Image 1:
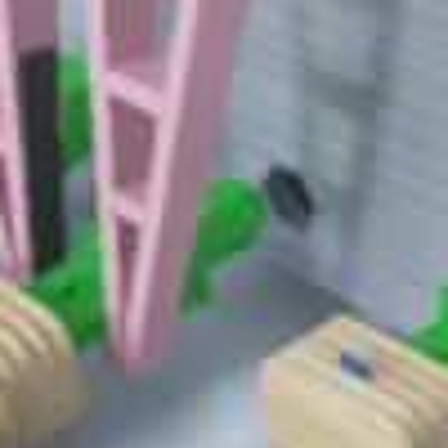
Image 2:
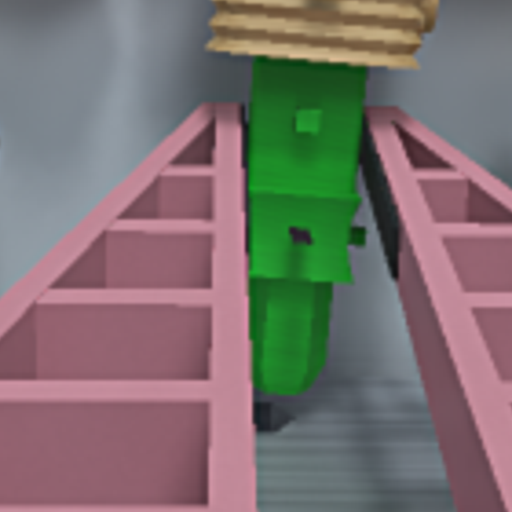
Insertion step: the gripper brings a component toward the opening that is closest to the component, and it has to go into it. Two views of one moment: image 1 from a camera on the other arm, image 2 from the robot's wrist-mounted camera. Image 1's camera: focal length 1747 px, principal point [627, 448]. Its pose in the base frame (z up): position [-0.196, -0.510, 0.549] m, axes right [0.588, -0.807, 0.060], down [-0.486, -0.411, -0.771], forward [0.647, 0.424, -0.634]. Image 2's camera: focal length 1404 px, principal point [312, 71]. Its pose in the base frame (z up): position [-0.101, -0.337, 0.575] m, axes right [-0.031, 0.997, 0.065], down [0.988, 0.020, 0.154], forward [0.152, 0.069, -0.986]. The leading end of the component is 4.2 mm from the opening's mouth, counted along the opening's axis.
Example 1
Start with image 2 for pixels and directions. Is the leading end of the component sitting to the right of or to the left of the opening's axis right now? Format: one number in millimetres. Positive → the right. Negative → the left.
4
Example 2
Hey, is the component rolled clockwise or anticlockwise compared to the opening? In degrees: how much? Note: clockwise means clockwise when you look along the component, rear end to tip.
0°
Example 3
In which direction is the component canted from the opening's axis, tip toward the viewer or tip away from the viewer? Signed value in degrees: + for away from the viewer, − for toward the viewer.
-6
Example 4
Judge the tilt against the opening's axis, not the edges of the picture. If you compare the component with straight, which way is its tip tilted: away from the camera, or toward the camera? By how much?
Toward the camera, 6 degrees
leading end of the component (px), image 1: [253, 201]
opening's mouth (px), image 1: [289, 197]
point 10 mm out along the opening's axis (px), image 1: [243, 223]
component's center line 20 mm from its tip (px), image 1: [152, 259]
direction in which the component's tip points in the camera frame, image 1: [0.65, -0.53, 0.55]
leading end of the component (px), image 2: [279, 386]
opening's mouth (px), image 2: [249, 417]
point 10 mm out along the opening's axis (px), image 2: [251, 344]
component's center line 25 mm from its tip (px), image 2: [297, 198]
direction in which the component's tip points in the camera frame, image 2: [-0.10, 0.99, 0.05]
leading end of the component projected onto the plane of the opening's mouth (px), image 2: [278, 416]
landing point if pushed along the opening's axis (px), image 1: [271, 191]
